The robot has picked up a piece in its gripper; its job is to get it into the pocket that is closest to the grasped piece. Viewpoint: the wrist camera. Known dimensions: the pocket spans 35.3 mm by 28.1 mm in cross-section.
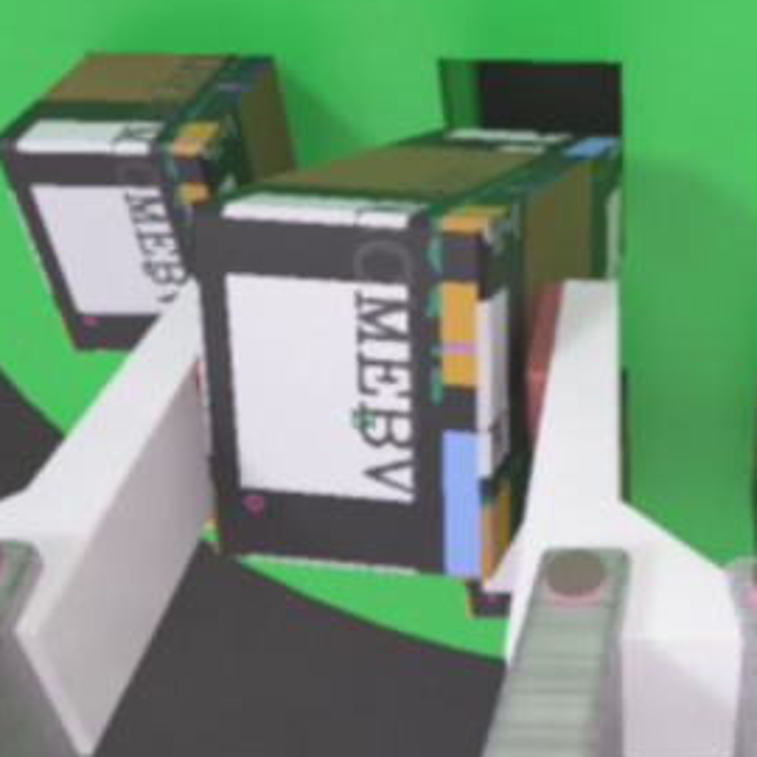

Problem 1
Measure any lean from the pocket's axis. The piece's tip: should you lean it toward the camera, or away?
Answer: toward

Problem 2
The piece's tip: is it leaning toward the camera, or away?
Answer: away

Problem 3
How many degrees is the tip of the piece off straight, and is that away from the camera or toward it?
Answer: 19°, away from the camera

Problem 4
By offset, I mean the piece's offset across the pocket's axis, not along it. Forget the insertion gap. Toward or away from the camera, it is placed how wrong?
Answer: Too far away from the camera

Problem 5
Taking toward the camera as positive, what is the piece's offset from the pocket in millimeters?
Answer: -6 mm

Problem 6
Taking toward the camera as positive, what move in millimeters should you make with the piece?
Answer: 6 mm

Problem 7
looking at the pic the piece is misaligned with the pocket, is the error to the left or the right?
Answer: to the right

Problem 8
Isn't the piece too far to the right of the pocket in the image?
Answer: Yes

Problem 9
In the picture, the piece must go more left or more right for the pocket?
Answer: More left

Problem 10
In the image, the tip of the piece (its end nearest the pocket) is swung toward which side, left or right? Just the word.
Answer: right
